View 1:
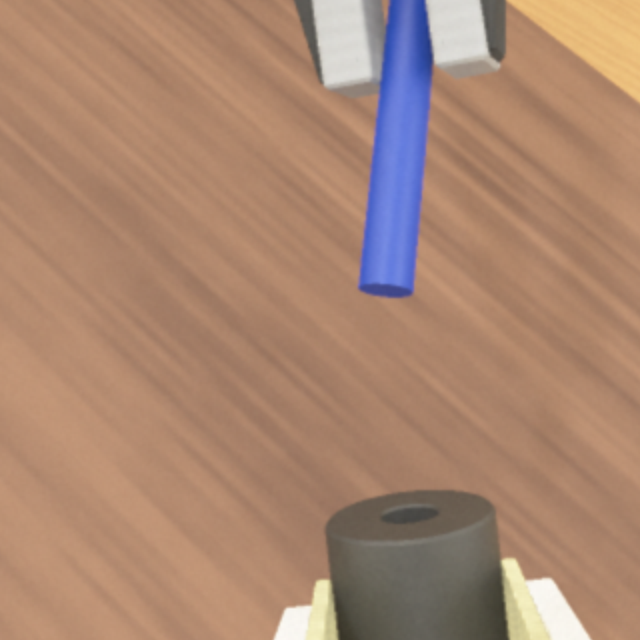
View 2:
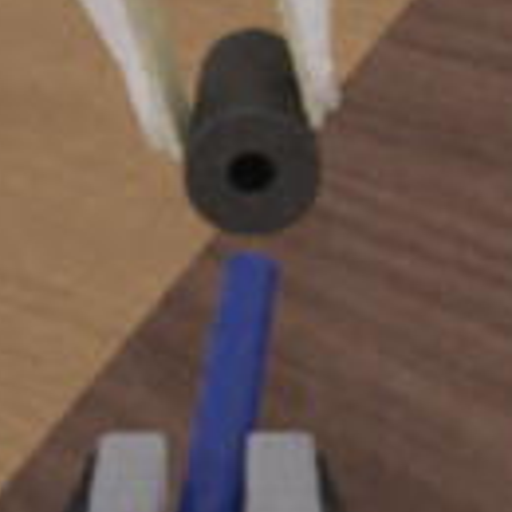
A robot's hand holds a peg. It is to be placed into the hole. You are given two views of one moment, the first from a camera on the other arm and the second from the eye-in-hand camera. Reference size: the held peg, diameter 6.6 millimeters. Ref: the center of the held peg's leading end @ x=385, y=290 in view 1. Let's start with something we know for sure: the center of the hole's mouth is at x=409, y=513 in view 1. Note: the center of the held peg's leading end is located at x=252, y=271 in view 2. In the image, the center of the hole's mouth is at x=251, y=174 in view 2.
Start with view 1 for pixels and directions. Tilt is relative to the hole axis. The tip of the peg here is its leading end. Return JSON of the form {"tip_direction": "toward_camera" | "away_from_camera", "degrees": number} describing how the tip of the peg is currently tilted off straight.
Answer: {"tip_direction": "toward_camera", "degrees": 18}
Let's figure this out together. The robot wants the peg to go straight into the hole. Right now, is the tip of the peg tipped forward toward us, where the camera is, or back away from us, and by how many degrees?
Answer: Forward toward us, 18 degrees.
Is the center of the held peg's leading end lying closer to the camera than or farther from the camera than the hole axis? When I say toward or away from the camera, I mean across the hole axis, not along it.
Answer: Farther
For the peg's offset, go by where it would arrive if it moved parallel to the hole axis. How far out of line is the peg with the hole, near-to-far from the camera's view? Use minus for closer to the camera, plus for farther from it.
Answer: +2 mm
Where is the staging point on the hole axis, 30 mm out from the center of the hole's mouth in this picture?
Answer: x=381, y=259
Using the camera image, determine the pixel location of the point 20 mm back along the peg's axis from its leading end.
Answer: x=400, y=137
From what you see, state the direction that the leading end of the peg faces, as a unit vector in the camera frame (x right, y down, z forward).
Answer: [-0.10, 0.94, -0.31]
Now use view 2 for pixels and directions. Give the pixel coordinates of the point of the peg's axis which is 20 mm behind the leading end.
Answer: x=227, y=410
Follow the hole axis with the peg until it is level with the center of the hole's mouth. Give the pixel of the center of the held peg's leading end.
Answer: x=253, y=184
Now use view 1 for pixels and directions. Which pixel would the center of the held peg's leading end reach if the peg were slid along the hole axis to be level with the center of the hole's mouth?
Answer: x=410, y=509
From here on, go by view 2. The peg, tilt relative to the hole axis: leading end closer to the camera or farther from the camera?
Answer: Closer
